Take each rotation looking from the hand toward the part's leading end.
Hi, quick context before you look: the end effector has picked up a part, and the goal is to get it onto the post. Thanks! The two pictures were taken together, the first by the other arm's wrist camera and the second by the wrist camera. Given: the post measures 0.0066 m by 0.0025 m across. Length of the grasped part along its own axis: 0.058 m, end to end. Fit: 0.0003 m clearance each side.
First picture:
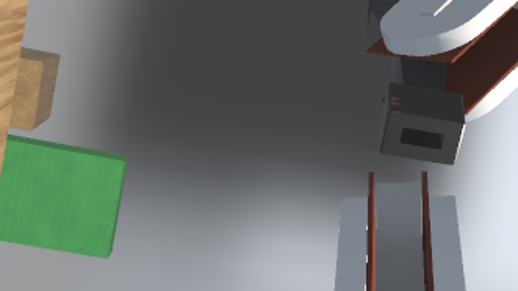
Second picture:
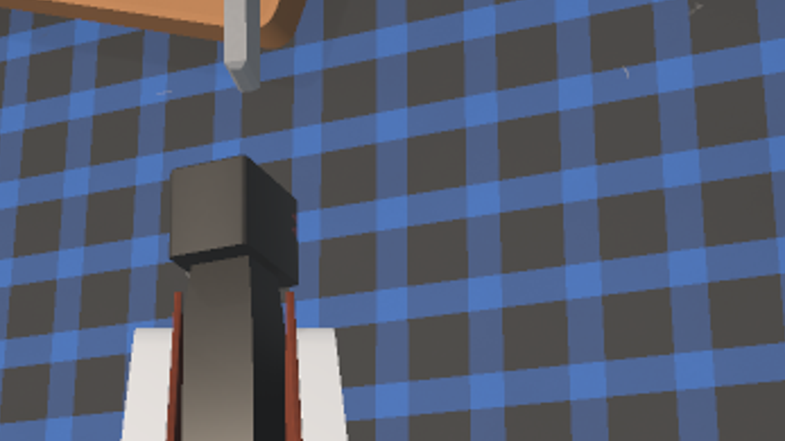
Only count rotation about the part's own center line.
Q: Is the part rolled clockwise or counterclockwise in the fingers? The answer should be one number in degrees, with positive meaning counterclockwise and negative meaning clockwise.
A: 26

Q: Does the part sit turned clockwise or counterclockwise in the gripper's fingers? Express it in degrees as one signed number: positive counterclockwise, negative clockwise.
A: 26

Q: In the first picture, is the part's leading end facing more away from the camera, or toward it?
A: Toward

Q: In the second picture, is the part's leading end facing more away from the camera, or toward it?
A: Away
